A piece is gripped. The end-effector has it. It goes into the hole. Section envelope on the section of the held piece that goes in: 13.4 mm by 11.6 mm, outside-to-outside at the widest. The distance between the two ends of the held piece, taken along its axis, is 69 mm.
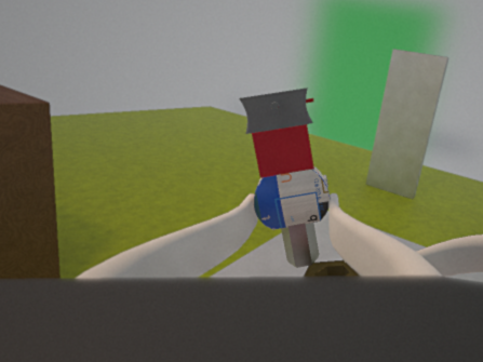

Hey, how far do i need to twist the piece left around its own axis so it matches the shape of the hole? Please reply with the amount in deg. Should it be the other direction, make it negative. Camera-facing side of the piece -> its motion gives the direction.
+16
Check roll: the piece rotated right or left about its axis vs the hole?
right
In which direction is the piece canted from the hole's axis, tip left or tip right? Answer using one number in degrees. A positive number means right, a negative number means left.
-1
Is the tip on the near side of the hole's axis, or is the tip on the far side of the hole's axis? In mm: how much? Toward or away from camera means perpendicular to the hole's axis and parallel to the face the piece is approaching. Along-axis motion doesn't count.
far side, 14.0 mm
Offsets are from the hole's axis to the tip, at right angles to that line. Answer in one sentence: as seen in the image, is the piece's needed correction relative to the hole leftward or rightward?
Its needed correction is rightward.
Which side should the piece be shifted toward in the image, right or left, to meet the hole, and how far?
Right, 10.0 mm
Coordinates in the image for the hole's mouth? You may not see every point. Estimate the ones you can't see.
(332, 272)
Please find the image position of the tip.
(303, 260)
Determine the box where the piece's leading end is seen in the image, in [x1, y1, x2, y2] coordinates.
[290, 254, 317, 267]
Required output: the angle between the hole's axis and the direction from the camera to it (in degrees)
63 degrees
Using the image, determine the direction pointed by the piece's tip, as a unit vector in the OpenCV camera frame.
[0.15, 0.97, 0.19]
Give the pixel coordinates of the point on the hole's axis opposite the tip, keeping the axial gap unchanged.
(331, 271)
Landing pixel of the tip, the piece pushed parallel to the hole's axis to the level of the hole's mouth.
(304, 262)
